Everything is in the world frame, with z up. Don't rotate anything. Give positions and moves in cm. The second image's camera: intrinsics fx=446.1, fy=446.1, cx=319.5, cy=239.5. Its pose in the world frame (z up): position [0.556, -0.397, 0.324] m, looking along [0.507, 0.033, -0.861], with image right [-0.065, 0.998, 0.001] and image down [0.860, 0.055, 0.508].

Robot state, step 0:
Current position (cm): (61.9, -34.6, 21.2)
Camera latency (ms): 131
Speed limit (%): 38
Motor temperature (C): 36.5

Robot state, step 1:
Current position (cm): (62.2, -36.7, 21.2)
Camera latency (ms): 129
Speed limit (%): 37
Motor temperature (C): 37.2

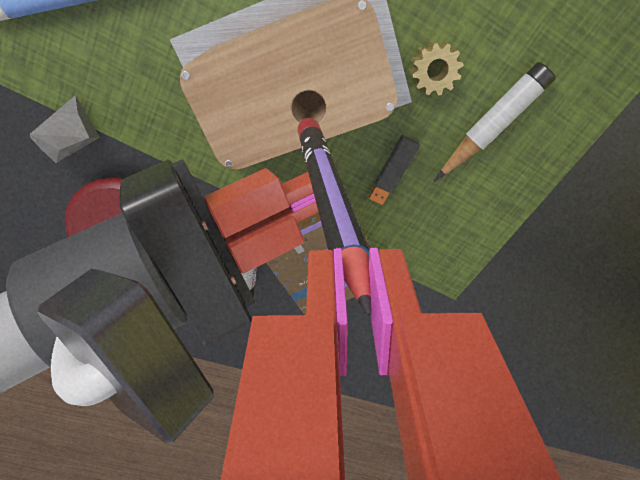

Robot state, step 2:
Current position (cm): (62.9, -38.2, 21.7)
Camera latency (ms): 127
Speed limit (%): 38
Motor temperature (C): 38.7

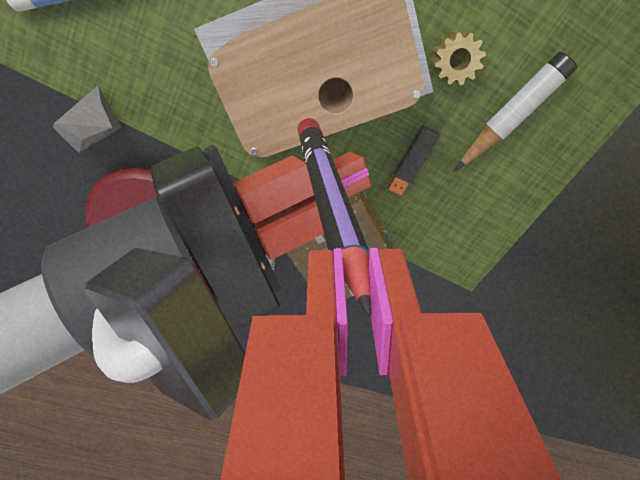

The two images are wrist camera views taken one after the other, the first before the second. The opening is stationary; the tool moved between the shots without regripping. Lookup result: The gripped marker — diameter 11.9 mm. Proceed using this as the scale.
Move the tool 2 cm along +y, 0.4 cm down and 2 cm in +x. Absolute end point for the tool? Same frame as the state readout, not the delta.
(64.9, -36.2, 21.3)

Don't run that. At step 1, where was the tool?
(62.2, -36.7, 21.2)

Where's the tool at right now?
(62.9, -38.2, 21.7)
